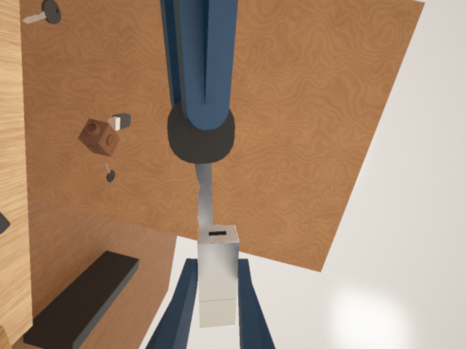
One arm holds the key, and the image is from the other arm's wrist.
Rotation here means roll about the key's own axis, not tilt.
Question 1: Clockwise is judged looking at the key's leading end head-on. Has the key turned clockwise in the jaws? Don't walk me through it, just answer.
no
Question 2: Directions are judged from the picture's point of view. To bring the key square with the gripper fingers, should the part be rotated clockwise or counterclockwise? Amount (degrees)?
counterclockwise, 20°
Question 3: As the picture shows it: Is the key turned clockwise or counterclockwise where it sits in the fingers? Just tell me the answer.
clockwise
